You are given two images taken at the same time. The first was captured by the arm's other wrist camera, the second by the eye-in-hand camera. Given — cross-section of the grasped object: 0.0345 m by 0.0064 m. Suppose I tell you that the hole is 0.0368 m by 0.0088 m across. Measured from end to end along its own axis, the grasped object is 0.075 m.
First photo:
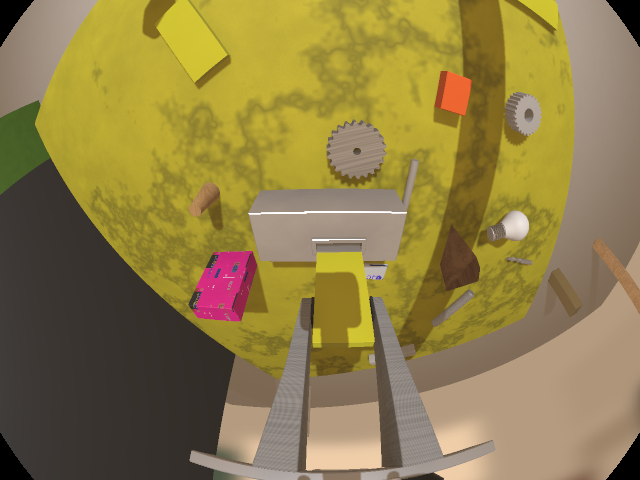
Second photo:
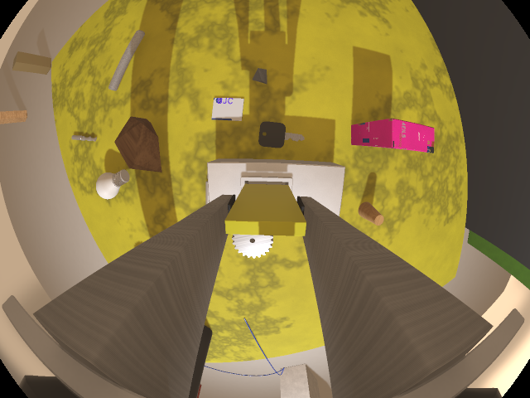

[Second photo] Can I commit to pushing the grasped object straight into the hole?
Yes. It's lined up and straight, so push it straight in.
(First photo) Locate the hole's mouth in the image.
[338, 247]
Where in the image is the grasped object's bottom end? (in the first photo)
[339, 255]
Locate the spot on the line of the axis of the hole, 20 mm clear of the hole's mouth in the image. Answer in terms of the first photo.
[339, 265]
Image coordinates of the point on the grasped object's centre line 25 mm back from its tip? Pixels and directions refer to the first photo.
[340, 279]
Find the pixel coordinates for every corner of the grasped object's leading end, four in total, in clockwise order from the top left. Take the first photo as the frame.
[316, 252], [361, 251], [360, 258], [317, 258]
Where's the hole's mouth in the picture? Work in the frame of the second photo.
[266, 186]
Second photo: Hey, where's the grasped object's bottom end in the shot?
[266, 188]
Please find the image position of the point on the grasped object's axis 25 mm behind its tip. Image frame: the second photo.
[266, 196]
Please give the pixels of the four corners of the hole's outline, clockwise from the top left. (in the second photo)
[244, 180], [288, 181], [288, 192], [244, 191]
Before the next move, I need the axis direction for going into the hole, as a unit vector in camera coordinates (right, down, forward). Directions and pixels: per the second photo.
[0.01, -0.28, 0.96]
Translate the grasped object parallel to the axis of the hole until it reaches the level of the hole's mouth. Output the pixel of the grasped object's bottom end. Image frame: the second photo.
[266, 185]
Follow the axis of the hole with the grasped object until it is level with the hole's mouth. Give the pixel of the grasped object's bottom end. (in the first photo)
[338, 247]
